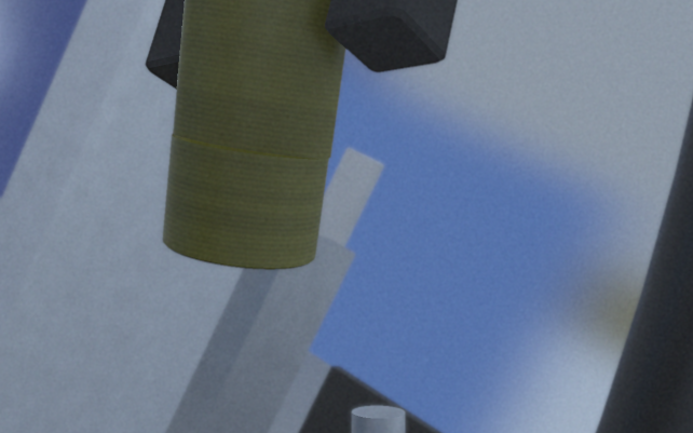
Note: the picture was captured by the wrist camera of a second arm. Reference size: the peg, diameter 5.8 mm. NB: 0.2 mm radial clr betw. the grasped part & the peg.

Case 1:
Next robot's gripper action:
Swing the grasped part's back end 7 deg left and 11 deg away from the camera, pivoting on its leading end. Move the grasped part 0.015 m right and 0.002 m toward the camera. Then slide it straight on.
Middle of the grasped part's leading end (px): x=240, y=249
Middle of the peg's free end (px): x=378, y=411
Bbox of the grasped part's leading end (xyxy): [161, 231, 314, 270]
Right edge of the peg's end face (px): x=405, y=411
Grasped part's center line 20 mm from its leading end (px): x=261, y=58
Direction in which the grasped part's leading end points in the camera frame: [-0.15, 0.96, 0.24]
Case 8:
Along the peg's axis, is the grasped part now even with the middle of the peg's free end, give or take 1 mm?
No
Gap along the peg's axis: 0.017 m
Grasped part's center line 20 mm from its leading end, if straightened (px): x=241, y=60
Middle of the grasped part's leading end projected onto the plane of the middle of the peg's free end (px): x=239, y=406
